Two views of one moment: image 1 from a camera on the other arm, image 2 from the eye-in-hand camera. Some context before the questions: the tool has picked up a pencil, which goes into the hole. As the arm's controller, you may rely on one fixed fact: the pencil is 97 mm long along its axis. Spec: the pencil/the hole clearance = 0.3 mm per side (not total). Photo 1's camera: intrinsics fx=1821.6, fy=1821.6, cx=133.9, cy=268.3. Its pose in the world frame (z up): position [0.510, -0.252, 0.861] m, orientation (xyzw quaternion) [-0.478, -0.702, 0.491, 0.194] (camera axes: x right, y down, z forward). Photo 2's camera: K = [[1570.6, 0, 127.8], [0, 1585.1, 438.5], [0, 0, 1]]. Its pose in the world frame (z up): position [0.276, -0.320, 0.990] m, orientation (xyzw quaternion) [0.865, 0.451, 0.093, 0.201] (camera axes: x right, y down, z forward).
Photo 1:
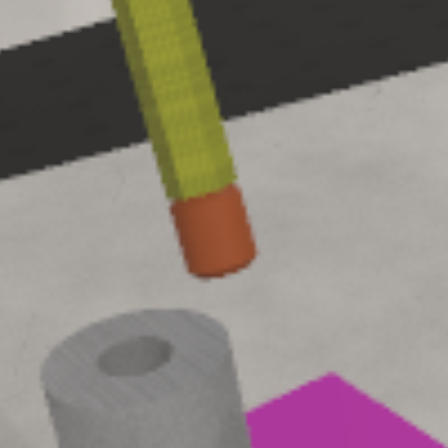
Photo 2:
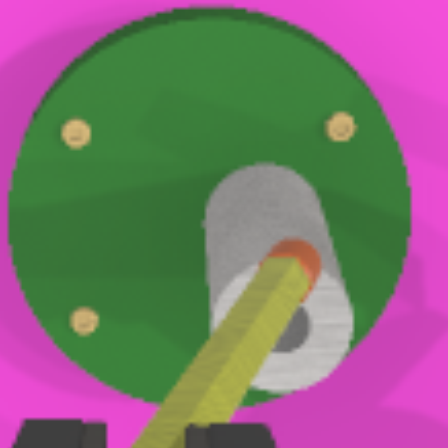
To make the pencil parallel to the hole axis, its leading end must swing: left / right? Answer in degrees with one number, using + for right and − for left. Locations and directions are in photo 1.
-4
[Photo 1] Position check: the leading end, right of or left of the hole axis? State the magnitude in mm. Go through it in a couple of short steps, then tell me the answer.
Leading end at (224, 270), hole at (135, 356)
Gap along the axis ≈ 6.4 mm
Pushed straight in, it lands at (234, 318)
Its miss has a component of 105.1 px right
Scale that way ≈ 8.72 px/mm
Offset = 105.1 / 8.72 = 12.1 mm
Answer: 12.1 mm right
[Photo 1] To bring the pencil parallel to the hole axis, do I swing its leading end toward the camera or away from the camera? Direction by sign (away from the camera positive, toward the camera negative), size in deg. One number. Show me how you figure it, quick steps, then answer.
If it were straight, the pencil would be seen about 63° from end-on
It's seen about 78° from end-on
Its tail end leans 78 - 63 = 15° away from the camera, so its leading end points toward the camera
Answer: 15
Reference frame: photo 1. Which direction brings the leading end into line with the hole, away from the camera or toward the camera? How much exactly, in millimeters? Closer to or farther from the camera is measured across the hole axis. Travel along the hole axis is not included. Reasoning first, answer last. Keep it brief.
Photo 1: leading end at (224, 270), hole at (135, 356)
Photo 2: leading end at (295, 263), hole at (282, 326)
Let g be the gap along the axis, d the offset away from photo 1's camera, and s the offset to the right in photo 1
s ≈ 12.1 mm
In photo 1 it looks 7.3 mm out along the axis: 0.88 g + 0.48 d - 0.02 s = 7.3
In photo 2 it looks 3.6 mm across the axis (right is positive): -0.83 d + 0.56 s = 3.6
Solving: g = 6.5 mm, d = 3.8 mm
Answer: 3.8 mm toward
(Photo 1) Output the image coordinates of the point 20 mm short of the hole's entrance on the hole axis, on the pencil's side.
(98, 199)
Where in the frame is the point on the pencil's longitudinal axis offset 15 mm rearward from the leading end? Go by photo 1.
(189, 144)
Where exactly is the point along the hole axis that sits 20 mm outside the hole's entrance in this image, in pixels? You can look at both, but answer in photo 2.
(291, 378)
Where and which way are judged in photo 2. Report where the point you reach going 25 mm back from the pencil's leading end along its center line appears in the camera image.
(260, 315)
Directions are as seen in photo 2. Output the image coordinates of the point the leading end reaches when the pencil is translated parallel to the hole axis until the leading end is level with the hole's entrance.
(292, 249)
